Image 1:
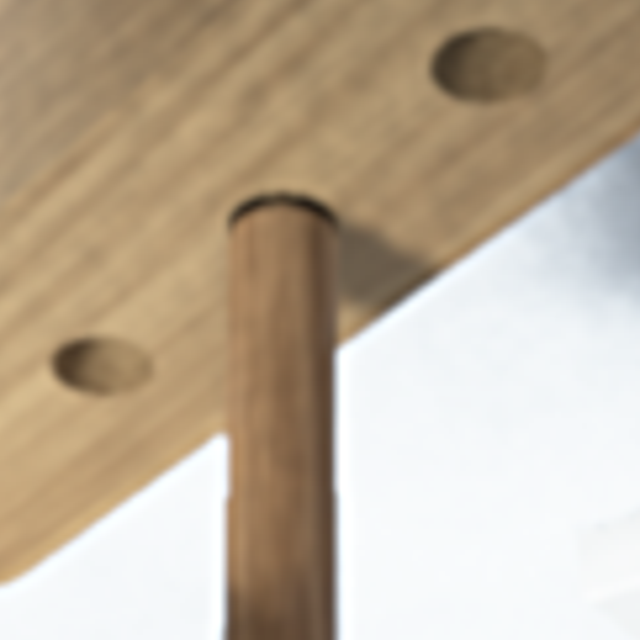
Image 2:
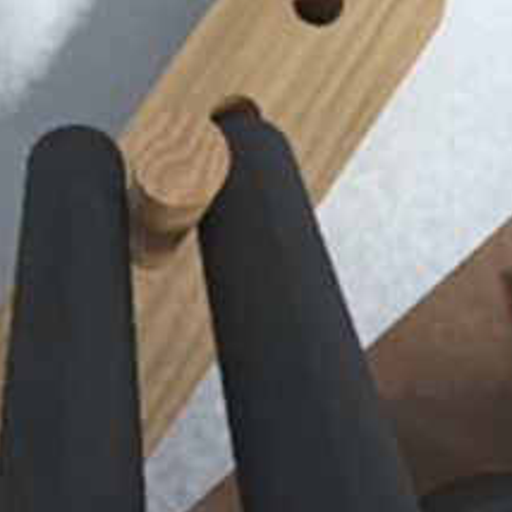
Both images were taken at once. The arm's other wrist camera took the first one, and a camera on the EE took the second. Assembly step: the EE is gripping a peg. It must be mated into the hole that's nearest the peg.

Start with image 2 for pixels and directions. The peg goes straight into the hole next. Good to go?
Yes. It's lined up and straight, so slide it straight in.
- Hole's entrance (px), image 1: [282, 225]
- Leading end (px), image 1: [283, 240]
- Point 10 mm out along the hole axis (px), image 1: [282, 366]
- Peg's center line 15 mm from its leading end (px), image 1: [281, 457]
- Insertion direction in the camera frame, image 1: [0.01, -0.76, 0.65]
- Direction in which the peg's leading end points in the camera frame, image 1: [0.01, -0.76, 0.65]
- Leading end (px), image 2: [151, 242]
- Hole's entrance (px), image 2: [150, 242]
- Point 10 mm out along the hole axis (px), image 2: [153, 236]
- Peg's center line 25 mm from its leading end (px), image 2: [157, 224]
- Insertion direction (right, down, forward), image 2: [0.03, 0.23, 0.97]
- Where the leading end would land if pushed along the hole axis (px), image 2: [150, 243]
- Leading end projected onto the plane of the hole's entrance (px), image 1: [283, 224]
